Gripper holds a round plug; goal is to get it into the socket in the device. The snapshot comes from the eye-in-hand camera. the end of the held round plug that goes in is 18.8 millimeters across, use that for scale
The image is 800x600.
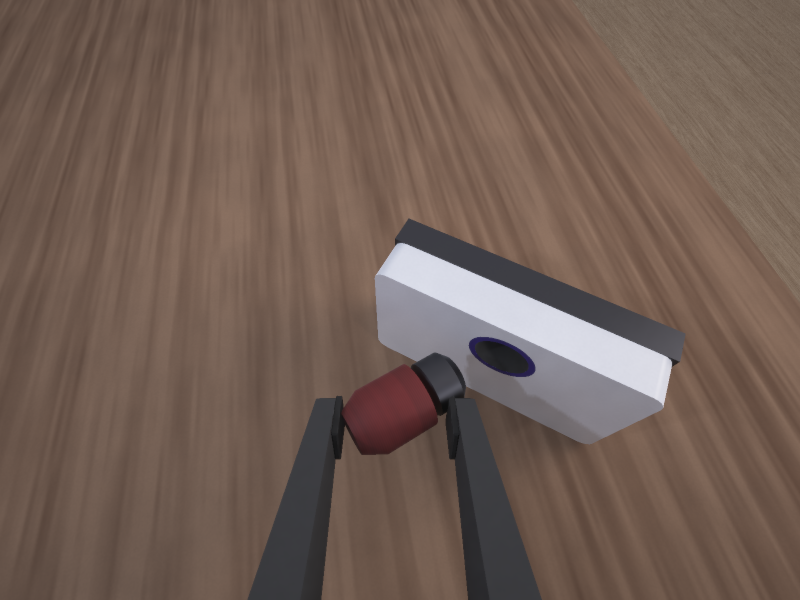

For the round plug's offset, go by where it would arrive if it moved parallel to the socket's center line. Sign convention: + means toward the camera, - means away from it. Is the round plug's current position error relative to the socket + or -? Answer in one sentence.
The error is +.

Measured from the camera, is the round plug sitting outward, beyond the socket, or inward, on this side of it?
Inward

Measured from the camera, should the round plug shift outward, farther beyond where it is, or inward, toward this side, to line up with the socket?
Outward

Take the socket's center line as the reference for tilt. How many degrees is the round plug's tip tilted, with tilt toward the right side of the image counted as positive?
31°

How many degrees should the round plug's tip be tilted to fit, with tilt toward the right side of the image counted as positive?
-31°

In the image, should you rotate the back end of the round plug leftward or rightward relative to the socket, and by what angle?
Rightward, 31°

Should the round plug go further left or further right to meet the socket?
right

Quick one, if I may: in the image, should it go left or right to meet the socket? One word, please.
right

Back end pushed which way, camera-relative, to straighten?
Away from the camera.

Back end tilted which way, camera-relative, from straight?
Toward the camera.
